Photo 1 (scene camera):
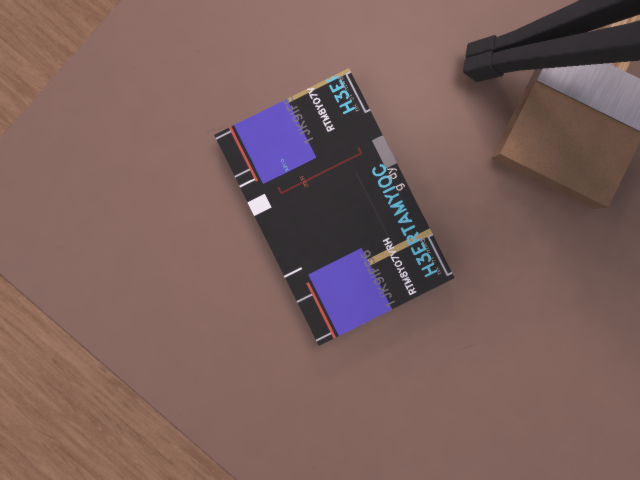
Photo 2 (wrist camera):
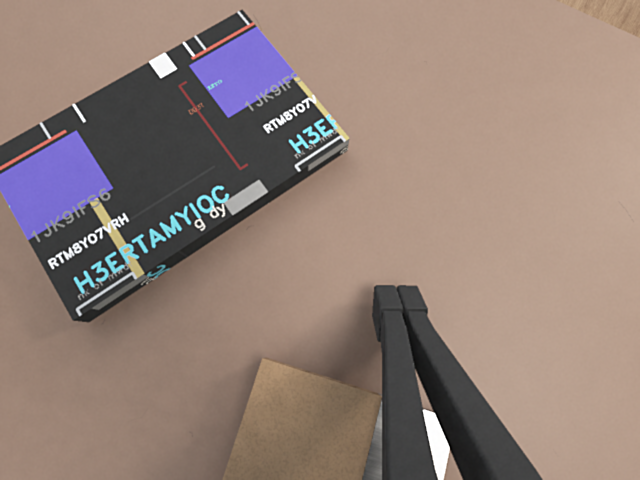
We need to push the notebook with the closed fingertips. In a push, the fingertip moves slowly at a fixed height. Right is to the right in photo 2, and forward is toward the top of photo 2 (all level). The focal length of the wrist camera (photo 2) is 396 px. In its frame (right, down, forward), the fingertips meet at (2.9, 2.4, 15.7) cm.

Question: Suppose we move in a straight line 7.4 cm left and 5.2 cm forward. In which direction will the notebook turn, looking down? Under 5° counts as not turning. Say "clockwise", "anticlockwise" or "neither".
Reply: neither
